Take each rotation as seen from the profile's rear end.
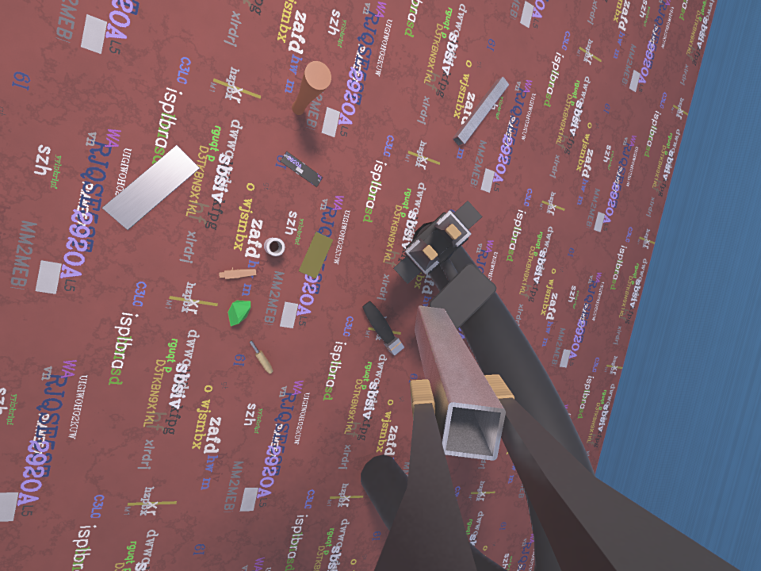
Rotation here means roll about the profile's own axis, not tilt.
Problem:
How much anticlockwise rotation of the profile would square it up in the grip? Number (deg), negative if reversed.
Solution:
12
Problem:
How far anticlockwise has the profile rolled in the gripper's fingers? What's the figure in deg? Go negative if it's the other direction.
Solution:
-12
